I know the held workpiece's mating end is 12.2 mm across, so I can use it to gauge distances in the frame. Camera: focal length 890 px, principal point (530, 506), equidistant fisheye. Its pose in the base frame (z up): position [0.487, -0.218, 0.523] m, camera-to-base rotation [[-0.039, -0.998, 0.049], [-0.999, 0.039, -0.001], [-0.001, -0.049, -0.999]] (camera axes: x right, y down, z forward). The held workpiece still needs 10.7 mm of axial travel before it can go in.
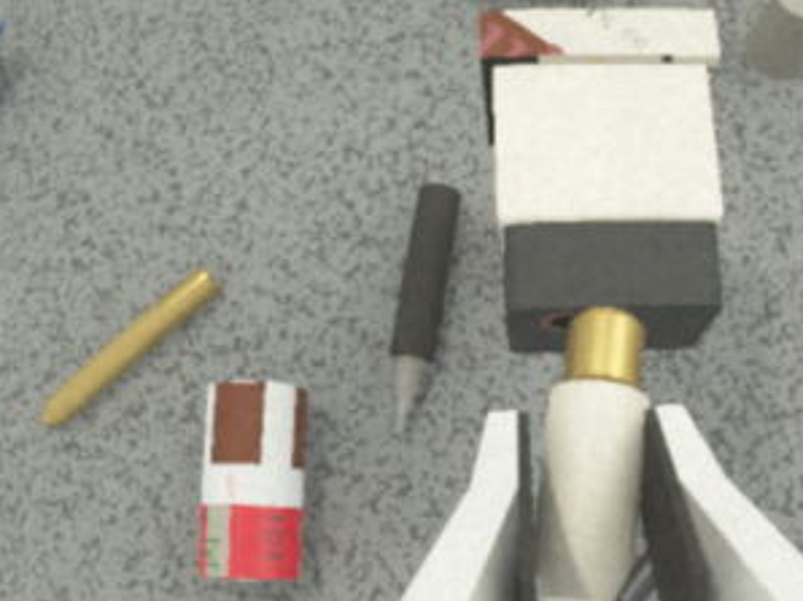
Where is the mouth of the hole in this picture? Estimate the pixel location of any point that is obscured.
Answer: (577, 321)
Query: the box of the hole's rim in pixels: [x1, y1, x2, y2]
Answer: [548, 313, 607, 328]
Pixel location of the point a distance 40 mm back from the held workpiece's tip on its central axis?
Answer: (582, 561)
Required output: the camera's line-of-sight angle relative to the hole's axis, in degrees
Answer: 75 deg
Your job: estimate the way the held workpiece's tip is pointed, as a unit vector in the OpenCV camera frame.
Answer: [0.12, -0.97, 0.21]
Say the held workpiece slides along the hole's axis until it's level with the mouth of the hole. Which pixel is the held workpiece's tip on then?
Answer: (604, 256)
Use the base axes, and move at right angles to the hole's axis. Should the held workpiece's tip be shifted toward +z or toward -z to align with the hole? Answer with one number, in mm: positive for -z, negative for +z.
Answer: +42.6
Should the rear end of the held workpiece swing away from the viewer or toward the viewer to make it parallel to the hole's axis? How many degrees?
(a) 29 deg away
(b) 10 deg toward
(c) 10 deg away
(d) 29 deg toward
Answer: c
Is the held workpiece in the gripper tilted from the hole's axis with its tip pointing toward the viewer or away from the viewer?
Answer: away
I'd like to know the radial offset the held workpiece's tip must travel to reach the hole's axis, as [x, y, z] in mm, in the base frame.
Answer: [0.0, 2.3, -42.6]
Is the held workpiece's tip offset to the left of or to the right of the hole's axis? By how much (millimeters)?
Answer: right, 5.6 mm
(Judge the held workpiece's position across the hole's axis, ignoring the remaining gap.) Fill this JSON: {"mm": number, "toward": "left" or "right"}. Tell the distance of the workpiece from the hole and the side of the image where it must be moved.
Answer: {"mm": 5.6, "toward": "left"}
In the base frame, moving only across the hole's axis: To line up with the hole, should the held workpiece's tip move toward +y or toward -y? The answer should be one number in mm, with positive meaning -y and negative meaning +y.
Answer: -2.3
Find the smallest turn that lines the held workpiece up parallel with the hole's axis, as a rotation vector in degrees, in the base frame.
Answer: [0, -9, 9]
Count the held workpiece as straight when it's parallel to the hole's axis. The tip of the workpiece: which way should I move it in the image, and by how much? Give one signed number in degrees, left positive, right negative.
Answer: 8°
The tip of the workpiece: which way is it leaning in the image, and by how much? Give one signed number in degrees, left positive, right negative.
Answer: -8°
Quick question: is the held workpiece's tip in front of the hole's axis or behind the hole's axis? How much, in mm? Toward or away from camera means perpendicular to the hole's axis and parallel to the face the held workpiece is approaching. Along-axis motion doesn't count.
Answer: Hard to tell from this view: probably between 47.0 mm in front and 37.0 mm in front. I'd look again from closer, or from another side.
